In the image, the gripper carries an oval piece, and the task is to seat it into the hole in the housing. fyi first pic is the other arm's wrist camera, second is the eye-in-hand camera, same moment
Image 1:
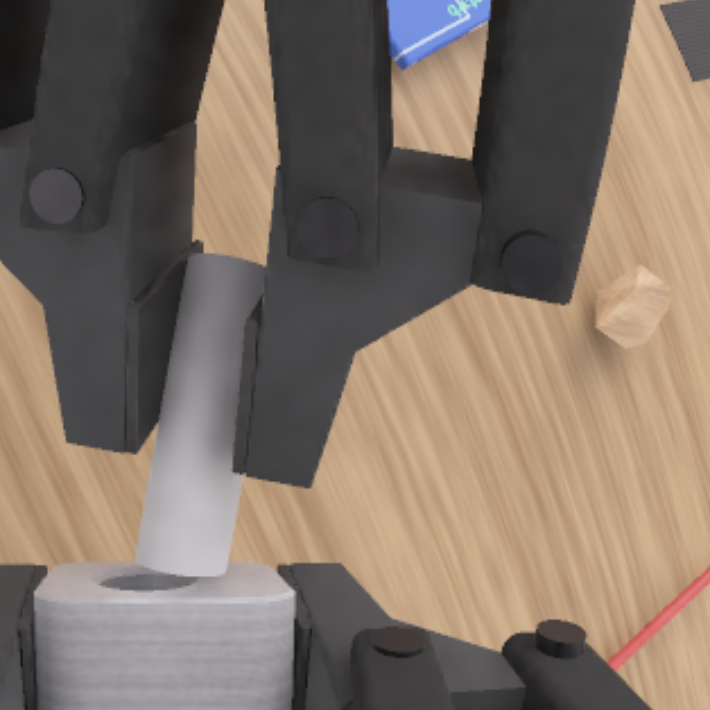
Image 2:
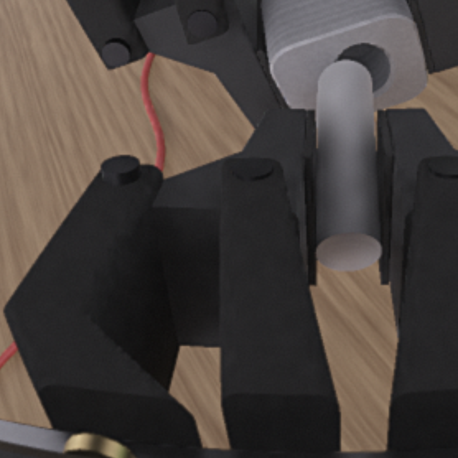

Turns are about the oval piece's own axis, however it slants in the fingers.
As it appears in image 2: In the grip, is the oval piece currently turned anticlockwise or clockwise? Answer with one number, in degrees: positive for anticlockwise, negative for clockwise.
-3

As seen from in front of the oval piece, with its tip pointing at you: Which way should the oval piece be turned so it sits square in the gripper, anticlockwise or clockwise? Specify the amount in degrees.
clockwise, 3 degrees
